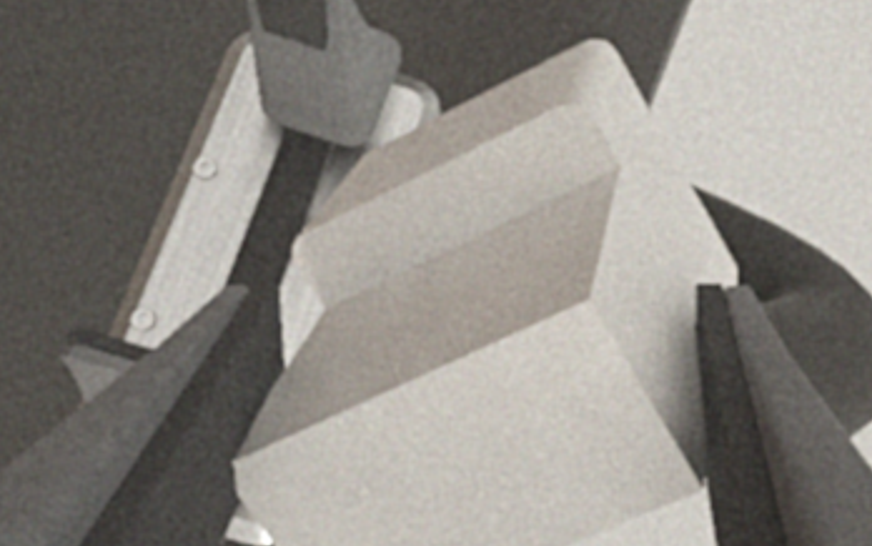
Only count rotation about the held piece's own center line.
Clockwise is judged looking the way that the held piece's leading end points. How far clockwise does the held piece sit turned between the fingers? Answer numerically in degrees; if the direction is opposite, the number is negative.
-29

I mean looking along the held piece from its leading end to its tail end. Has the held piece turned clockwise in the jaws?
yes

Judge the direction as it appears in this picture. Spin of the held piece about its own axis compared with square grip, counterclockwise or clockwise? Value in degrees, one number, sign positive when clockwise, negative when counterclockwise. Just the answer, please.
-29

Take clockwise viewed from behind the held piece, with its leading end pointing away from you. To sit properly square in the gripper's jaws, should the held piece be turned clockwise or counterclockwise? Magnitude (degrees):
29° clockwise
